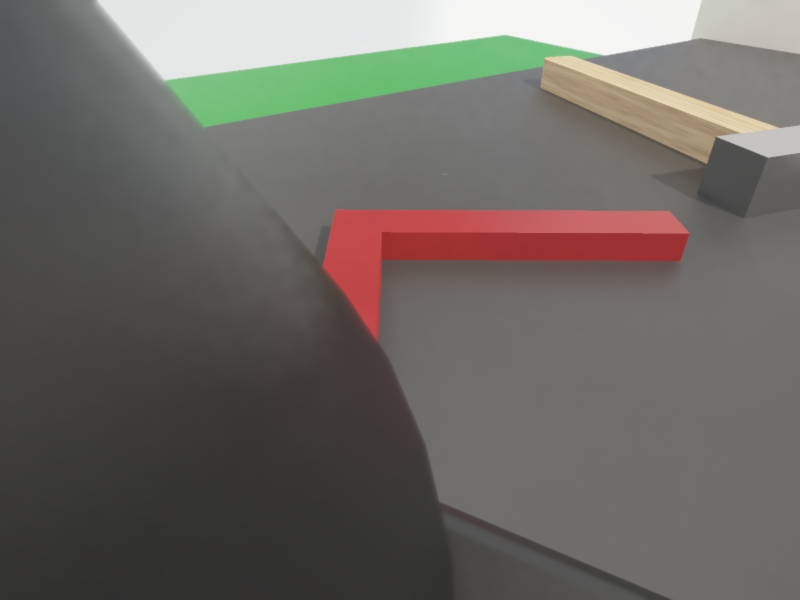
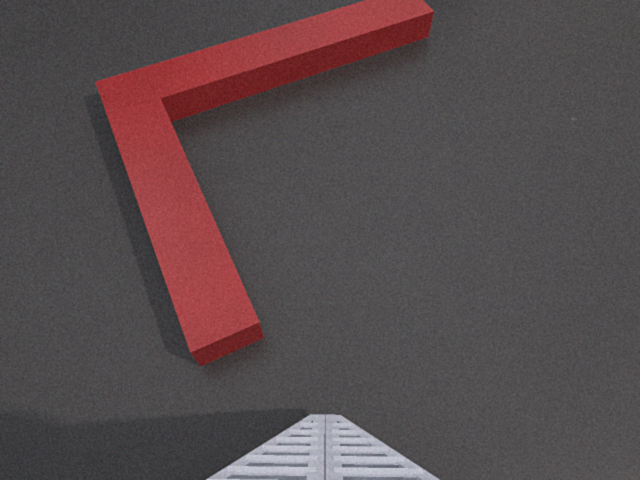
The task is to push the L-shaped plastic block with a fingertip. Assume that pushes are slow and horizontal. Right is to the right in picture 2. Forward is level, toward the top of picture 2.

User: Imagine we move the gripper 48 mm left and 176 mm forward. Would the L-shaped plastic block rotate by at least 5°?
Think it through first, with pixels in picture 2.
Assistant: The push goes from (325, 434) to (218, 26).
In picture 2, it goes mostly up.
The center of mass is at (240, 114).
The push's line passes through the center of mass.
Pushing up, through the center of mass, slides it with almost no turn.
Answer: No

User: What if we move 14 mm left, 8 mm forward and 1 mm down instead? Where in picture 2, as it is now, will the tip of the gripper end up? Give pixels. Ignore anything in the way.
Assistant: (273, 404)

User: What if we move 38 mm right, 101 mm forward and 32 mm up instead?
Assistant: (443, 80)

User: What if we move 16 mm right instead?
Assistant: (386, 434)
